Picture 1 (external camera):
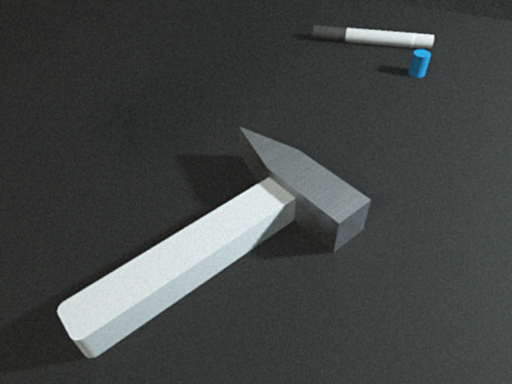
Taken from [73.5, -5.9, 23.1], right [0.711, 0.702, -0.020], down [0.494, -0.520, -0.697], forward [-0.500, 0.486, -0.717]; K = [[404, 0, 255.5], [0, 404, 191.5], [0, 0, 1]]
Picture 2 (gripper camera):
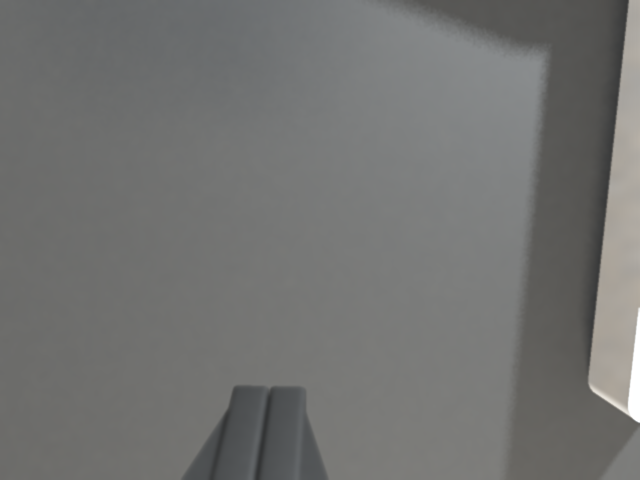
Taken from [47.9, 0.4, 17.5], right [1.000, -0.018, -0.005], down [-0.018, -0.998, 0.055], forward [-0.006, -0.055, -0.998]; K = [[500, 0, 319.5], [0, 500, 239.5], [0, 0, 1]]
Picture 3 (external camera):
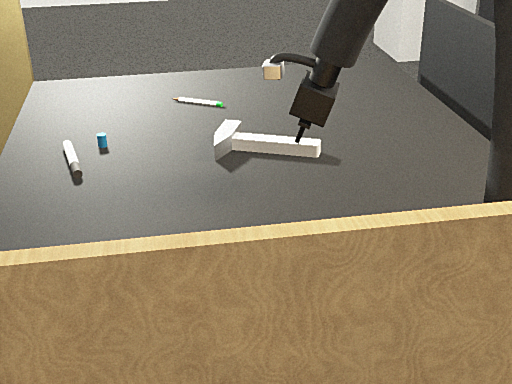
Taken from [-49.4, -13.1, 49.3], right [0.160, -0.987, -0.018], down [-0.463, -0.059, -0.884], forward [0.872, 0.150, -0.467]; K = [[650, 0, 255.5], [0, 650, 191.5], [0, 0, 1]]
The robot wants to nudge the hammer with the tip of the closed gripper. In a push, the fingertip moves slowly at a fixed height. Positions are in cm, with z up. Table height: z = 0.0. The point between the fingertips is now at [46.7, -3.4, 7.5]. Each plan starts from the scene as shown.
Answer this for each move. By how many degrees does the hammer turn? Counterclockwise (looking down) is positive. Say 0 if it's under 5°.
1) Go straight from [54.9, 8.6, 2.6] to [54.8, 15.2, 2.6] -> -28
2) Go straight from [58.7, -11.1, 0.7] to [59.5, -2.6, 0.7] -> 0
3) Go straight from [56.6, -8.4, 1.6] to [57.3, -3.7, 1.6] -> 0
